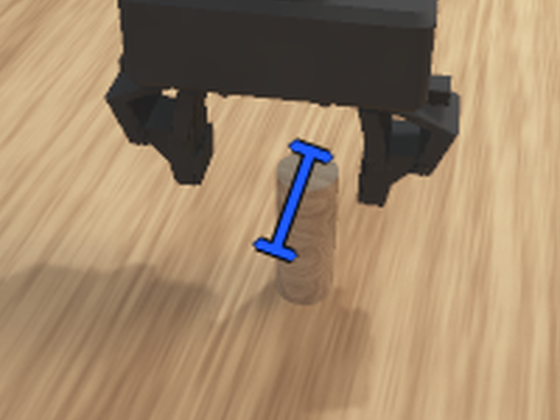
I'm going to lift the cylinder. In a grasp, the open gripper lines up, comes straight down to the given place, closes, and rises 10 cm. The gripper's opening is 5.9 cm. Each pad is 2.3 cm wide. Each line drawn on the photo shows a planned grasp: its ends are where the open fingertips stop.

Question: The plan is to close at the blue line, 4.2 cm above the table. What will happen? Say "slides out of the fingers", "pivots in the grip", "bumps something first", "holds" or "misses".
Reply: holds
